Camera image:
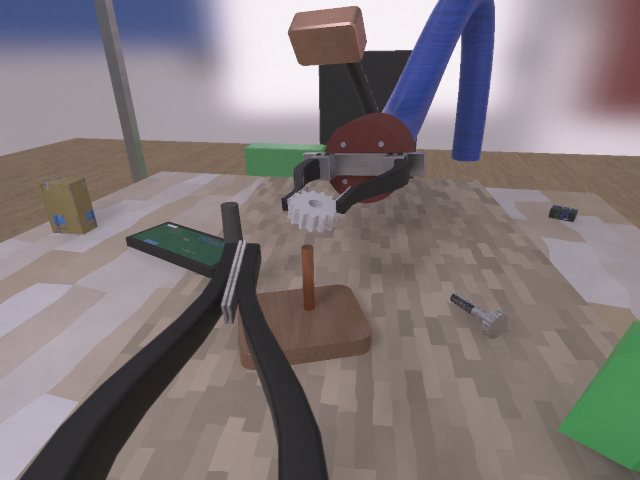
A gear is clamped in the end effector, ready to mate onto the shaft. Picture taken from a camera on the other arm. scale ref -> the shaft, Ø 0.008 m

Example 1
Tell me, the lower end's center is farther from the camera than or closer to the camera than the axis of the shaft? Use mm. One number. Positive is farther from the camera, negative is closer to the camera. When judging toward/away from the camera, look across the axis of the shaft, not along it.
-1.8
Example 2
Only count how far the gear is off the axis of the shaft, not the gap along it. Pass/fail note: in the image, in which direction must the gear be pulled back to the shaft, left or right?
Left
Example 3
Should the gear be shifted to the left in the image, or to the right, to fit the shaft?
It should be shifted to the left.
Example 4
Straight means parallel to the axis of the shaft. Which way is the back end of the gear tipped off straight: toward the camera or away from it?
The back end is tipped toward the camera.
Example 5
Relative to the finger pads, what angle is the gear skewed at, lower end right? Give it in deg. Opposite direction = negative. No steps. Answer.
-17
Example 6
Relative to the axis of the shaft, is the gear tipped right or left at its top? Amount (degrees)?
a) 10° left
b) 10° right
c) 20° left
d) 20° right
b
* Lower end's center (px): [313, 217]
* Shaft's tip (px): [307, 247]
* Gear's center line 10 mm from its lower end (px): [315, 204]
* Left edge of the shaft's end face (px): [301, 247]
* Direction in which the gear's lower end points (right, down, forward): [-0.17, 0.79, 0.59]
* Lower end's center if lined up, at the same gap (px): [306, 216]
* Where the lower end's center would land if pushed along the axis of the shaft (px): [313, 248]
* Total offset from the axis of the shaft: 4.6 mm
